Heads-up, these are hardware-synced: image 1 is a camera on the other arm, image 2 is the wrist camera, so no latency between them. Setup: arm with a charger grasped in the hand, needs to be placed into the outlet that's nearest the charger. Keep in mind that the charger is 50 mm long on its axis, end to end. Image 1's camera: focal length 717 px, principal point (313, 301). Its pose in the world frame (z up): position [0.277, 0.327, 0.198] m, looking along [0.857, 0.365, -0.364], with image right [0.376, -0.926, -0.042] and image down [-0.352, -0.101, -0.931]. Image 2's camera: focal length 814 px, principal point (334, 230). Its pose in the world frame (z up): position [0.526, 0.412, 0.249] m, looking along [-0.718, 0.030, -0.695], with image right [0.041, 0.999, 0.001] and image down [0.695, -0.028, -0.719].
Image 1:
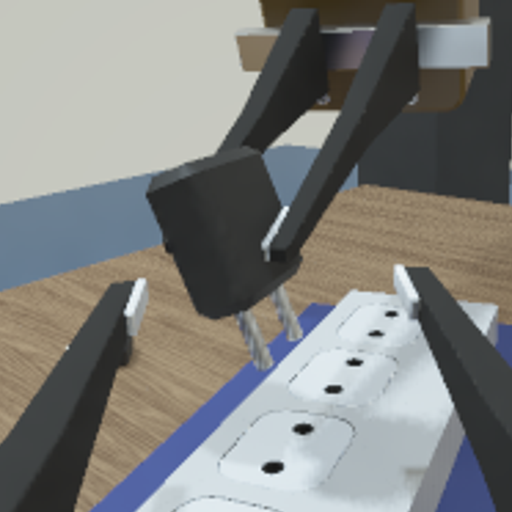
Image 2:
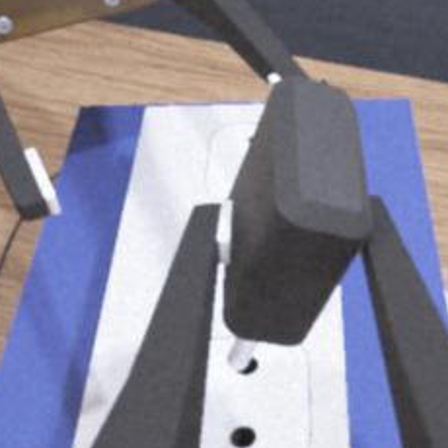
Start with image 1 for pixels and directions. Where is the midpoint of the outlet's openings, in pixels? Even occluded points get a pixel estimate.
(288, 447)
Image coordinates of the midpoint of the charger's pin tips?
(281, 352)
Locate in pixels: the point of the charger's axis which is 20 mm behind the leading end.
(250, 278)
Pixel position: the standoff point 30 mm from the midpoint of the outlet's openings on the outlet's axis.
(282, 342)
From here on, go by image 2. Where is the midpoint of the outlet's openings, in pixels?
(244, 399)
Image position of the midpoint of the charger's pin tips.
(236, 322)
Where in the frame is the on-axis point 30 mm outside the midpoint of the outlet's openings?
(233, 312)
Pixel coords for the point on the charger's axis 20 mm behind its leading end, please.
(267, 258)
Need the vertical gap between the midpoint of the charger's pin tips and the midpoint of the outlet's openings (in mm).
27
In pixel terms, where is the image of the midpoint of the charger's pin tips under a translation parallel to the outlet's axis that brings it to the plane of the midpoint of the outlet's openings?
(246, 399)
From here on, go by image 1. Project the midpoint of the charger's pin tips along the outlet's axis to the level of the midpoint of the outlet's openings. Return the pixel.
(287, 446)
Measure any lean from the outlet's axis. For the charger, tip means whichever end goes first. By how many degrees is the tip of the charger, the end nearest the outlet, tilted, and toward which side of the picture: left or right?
18.4° to the right
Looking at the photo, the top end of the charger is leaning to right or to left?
left
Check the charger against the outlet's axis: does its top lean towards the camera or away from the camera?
away
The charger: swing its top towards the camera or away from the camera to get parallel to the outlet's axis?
towards
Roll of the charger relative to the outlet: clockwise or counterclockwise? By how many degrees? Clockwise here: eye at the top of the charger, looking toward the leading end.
2.1 deg counterclockwise
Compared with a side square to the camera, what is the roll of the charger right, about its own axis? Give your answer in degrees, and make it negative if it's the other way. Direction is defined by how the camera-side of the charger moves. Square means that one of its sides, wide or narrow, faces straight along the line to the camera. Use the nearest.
-30.3
